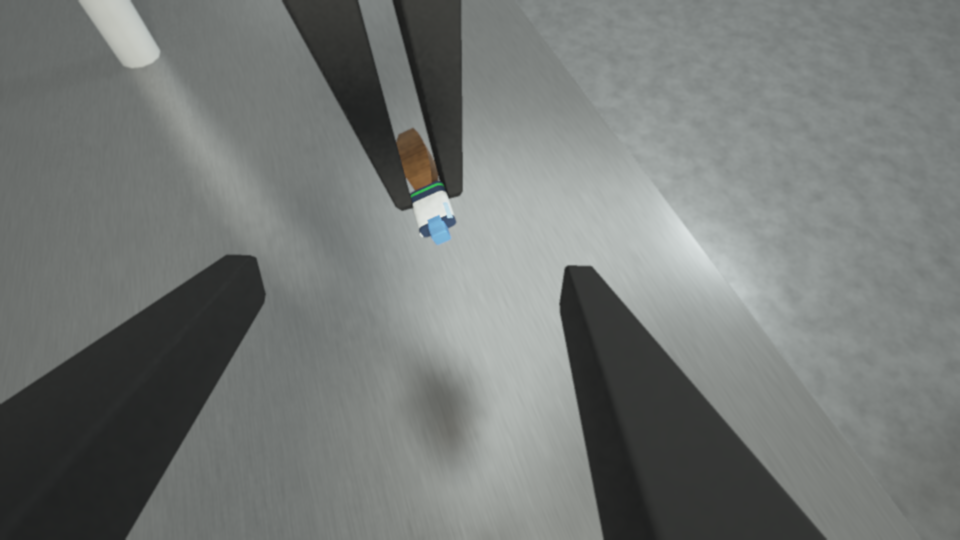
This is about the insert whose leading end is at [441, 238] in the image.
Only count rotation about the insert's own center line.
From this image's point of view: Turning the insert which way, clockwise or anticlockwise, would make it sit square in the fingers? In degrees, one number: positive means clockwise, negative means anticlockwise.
+17
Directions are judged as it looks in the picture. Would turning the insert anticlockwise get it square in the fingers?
no
